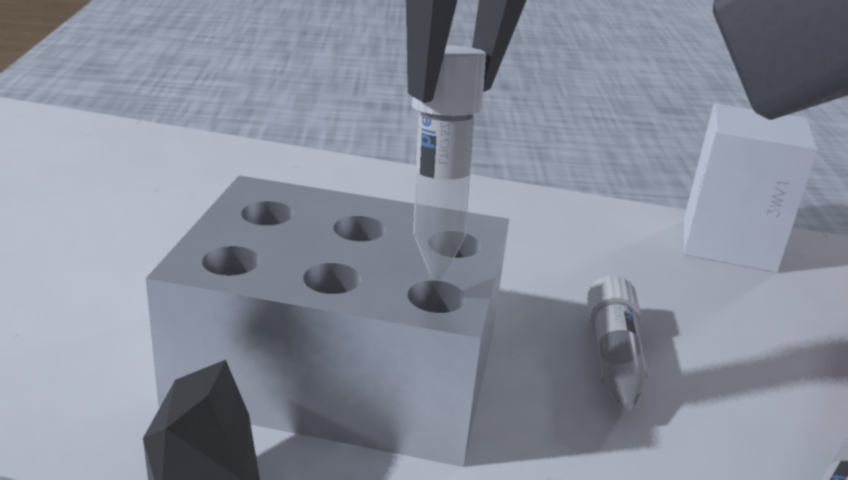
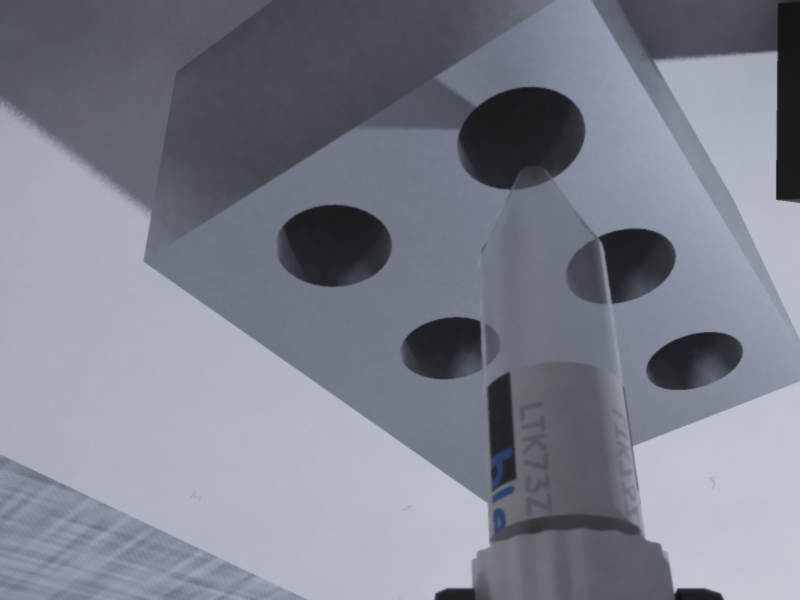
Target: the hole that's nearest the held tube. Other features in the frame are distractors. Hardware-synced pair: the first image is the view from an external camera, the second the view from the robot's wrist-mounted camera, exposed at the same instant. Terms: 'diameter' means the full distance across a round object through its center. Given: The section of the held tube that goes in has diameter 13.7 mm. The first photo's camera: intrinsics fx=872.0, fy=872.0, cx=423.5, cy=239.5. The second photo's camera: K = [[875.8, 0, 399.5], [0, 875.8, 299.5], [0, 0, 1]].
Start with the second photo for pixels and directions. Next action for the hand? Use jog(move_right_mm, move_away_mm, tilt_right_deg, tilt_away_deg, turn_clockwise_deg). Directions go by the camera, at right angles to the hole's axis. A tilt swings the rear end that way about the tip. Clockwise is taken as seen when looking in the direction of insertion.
jog(-0.3, -0.3, 7, -6, 0)
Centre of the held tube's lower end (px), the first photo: (437, 276)
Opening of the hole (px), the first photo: (436, 296)
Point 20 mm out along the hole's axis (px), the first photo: (443, 231)
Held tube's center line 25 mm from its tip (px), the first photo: (442, 187)
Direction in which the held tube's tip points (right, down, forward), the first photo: [-0.05, 0.93, 0.37]
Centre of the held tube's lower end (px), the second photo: (532, 175)
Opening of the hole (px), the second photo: (521, 141)
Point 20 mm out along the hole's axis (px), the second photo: (550, 258)
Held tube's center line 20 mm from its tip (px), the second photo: (545, 318)
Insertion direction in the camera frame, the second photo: [-0.07, -0.75, 0.66]
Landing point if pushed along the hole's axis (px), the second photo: (524, 141)
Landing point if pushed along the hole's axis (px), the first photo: (435, 296)
